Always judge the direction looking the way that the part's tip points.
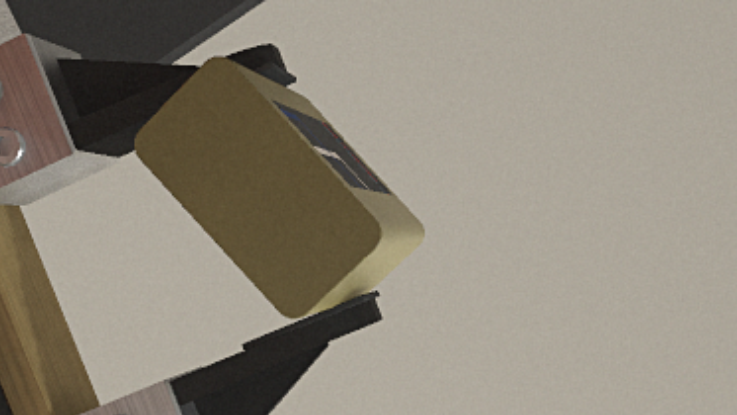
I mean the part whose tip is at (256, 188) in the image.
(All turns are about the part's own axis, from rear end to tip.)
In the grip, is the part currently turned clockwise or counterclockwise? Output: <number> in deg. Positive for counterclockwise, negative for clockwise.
-21
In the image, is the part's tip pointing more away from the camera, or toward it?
toward
